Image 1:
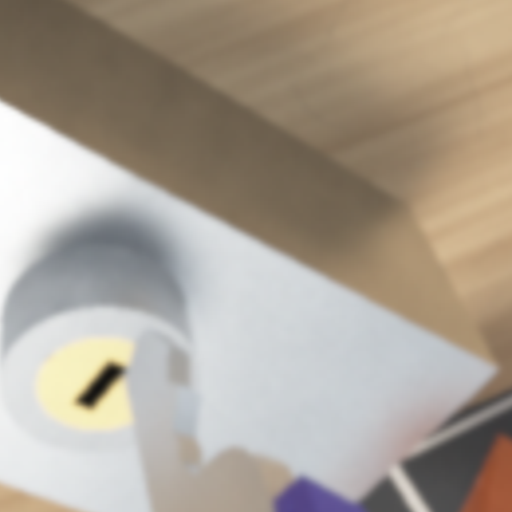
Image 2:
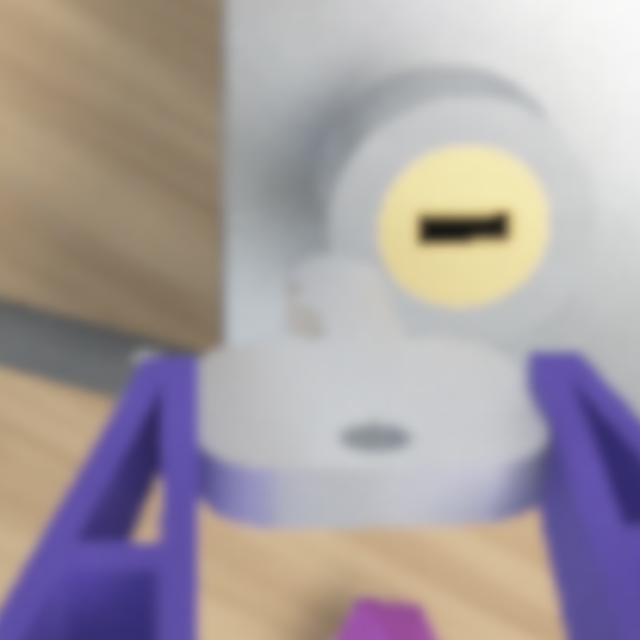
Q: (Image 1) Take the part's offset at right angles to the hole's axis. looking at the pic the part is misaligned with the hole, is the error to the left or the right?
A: to the right
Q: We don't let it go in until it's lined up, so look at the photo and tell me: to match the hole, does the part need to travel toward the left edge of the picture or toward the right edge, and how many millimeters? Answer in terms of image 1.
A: Toward the left edge, 5.6 mm
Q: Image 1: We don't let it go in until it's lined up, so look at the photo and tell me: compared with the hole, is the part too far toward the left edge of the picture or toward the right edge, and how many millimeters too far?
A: Toward the right edge, 5.6 mm
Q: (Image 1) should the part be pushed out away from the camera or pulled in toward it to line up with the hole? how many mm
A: pushed out away from the camera, 9.7 mm
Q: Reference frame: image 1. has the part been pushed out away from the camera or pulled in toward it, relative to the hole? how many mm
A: pulled in toward the camera, 9.7 mm
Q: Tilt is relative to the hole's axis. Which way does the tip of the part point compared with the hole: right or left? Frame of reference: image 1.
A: Left
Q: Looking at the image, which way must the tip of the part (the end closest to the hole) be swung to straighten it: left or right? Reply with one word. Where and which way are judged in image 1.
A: right
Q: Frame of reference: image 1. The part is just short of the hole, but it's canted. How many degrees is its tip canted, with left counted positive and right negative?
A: +3°
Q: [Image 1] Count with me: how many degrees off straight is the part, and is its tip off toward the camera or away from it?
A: 2 degrees, toward the camera.
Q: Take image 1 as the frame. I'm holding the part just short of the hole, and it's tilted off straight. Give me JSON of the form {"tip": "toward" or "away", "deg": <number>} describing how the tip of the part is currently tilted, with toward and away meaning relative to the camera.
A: {"tip": "toward", "deg": 2}
